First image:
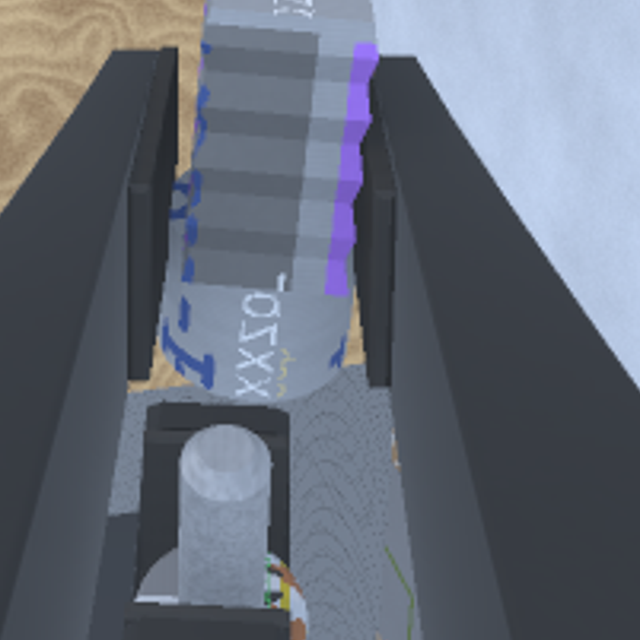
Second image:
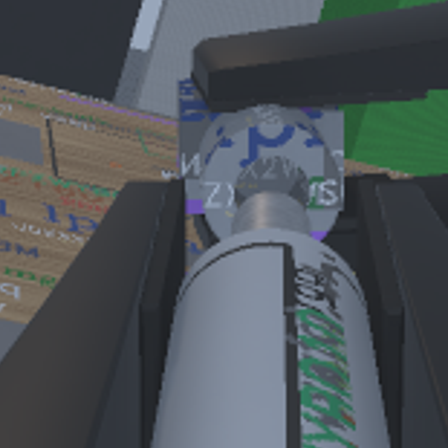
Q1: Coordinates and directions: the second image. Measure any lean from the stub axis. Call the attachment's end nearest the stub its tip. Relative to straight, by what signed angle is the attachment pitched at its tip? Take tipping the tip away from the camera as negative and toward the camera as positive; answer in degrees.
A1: +3.0°
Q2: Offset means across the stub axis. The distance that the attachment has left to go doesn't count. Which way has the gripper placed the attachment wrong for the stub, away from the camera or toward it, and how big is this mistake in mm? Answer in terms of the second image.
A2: Away from the camera, 2 mm.
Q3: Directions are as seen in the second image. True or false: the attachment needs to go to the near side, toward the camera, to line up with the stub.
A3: True
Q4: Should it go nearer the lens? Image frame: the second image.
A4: Yes
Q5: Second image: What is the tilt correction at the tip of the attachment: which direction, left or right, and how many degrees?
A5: Left, 5.5°
